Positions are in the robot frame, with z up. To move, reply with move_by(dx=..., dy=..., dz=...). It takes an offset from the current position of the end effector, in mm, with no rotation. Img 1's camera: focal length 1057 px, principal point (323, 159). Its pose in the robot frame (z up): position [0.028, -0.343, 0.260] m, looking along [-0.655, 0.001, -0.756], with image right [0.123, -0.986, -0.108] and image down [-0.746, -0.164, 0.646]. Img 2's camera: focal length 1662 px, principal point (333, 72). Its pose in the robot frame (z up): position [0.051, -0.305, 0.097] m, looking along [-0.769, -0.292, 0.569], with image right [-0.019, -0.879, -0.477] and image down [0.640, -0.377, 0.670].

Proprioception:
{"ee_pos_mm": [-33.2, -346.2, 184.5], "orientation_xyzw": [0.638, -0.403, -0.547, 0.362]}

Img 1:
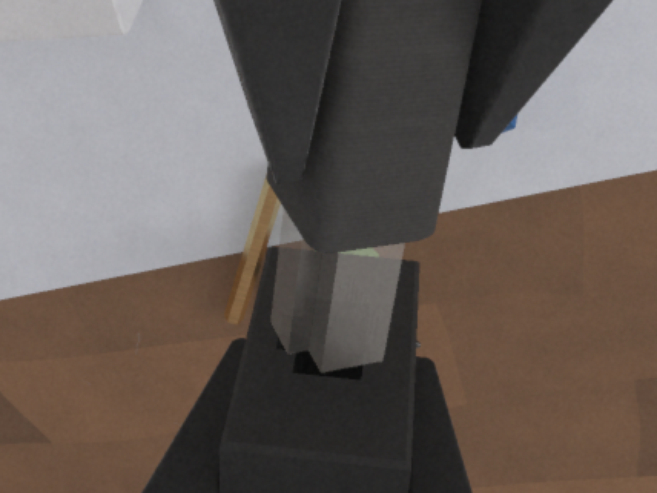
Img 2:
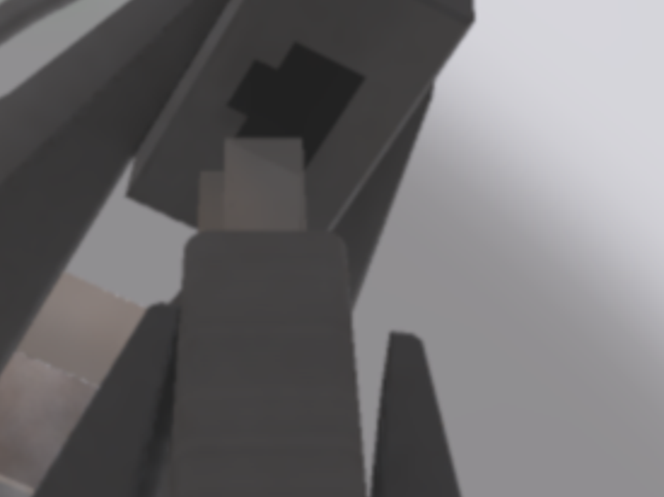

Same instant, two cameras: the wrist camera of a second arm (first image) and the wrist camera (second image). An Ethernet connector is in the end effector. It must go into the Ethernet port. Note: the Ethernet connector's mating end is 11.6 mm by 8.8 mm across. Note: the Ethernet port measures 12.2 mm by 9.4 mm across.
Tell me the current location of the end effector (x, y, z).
[-33.2, -346.2, 184.5]
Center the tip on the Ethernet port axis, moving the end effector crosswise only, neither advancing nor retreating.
move_by(dx=-0.8, dy=-0.1, dz=-5.6)
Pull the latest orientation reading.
[0.638, -0.403, -0.547, 0.362]
